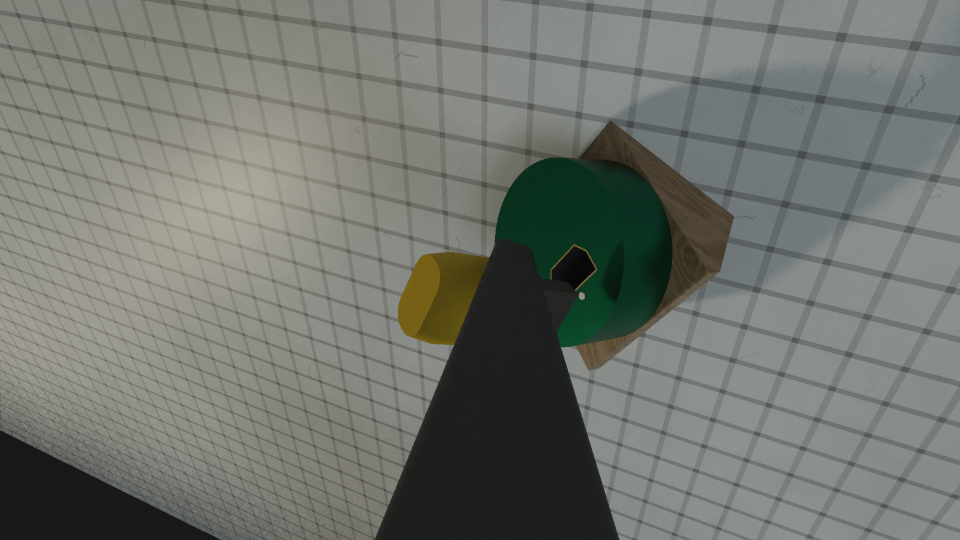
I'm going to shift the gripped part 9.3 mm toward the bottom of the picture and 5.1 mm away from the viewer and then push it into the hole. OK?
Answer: Not yet. That move goes the wrong way. Tilt the gripped part's rear end 10° toward the bottom of the picture and 2° away from the viewer, pivoting on its tip. Twist it 21° clockwise, as seen from its rear end. Shift the gripped part 9.3 mm toward the top of the picture and 5.1 mm away from the viewer. Then push it straight in.
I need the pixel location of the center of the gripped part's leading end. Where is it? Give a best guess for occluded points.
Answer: (554, 310)
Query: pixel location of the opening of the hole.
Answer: (570, 272)
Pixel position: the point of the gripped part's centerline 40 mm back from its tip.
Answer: (420, 295)
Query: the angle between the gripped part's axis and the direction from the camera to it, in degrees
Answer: 46°
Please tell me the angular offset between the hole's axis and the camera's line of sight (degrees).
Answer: 46°
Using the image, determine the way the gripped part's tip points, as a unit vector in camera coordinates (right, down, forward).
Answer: [0.79, 0.11, 0.60]
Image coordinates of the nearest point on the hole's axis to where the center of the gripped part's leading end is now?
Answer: (537, 275)
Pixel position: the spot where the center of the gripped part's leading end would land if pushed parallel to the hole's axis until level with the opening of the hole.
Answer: (587, 305)
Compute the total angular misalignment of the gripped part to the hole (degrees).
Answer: 10°
